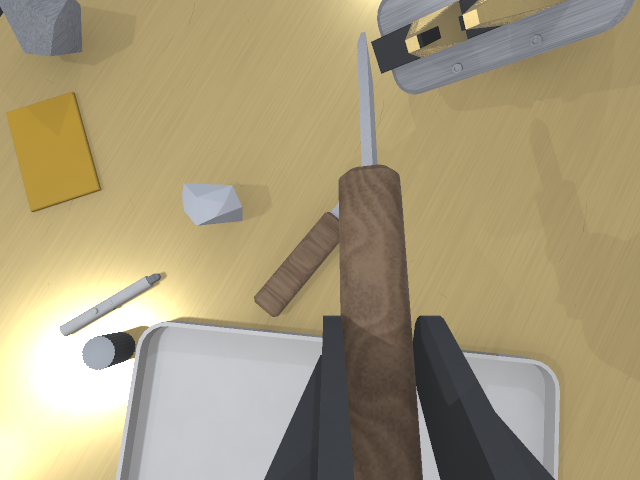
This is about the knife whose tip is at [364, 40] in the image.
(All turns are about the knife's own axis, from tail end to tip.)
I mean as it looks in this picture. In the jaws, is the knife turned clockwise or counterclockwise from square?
counterclockwise
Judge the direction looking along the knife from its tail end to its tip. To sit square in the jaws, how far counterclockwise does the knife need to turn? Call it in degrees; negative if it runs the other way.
-13.2
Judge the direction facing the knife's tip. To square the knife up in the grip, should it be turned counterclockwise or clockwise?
counterclockwise
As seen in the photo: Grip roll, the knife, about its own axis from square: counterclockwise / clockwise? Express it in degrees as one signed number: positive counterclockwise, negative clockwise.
13.2
